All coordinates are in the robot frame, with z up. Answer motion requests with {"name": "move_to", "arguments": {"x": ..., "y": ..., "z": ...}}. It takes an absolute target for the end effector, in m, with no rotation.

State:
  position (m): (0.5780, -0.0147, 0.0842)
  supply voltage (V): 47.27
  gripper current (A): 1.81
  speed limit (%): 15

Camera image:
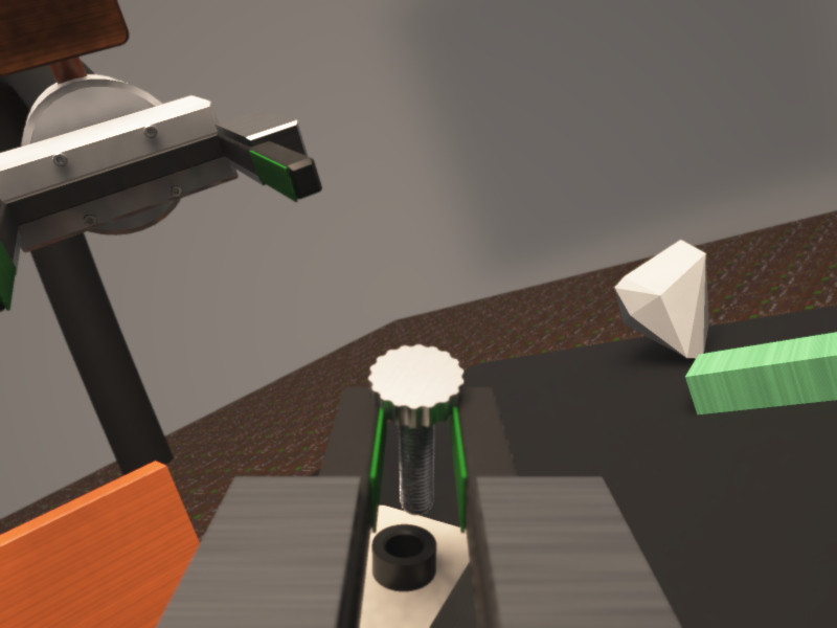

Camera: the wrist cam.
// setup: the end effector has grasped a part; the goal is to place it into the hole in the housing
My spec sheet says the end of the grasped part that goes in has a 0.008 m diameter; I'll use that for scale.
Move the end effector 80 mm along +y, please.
{"name": "move_to", "arguments": {"x": 0.5780, "y": 0.0653, "z": 0.0842}}
